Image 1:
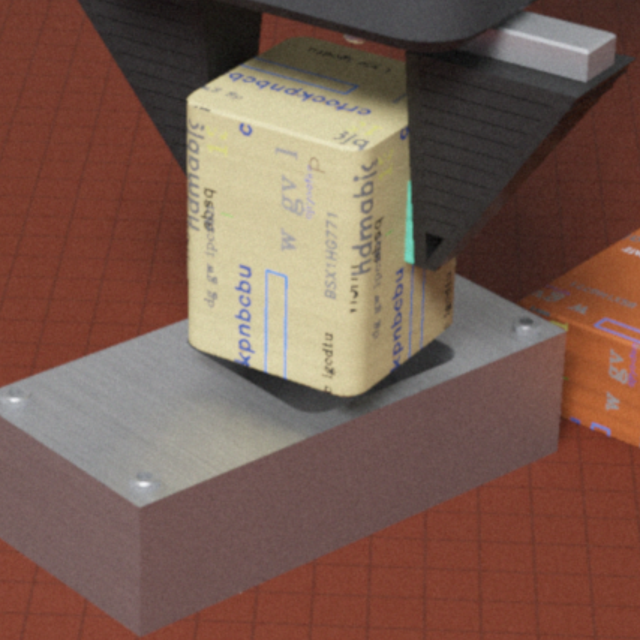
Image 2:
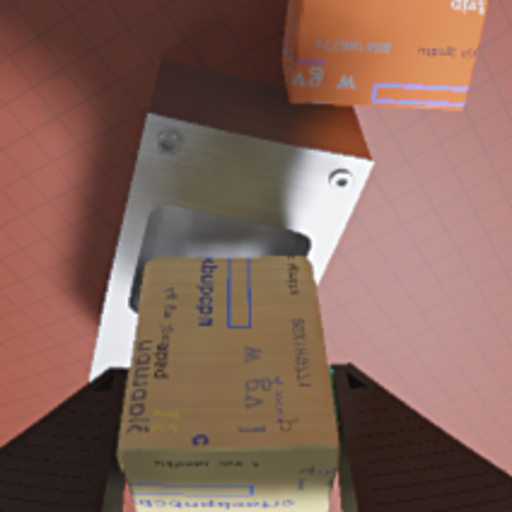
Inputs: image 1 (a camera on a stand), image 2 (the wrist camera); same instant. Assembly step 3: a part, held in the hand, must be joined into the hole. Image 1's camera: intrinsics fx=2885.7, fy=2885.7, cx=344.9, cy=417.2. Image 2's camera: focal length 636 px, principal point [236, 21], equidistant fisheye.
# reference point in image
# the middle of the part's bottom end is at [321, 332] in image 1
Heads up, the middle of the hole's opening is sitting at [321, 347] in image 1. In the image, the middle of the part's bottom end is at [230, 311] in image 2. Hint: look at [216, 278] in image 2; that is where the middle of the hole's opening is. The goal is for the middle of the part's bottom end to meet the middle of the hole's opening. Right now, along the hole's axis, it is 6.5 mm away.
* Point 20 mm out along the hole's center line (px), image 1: [324, 252]
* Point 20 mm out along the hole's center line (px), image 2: [214, 340]
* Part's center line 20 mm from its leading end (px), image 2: [230, 378]
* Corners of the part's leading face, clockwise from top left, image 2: [145, 257], [312, 254], [304, 355], [161, 357]
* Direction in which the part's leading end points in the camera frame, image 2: [-0.01, -0.38, 0.93]
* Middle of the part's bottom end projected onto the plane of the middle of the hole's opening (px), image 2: [230, 292]
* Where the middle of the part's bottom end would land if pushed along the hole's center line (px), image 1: [321, 363]
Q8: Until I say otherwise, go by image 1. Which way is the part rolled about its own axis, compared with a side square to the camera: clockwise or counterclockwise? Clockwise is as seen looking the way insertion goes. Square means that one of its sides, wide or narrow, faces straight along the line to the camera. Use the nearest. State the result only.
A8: Clockwise
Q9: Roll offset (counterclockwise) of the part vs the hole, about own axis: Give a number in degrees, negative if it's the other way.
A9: 16
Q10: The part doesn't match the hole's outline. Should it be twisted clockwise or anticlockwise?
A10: clockwise
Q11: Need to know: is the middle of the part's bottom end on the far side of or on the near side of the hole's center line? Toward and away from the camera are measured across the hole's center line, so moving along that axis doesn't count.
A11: Near side
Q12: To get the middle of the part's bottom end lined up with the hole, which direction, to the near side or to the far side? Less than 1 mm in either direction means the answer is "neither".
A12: Far side
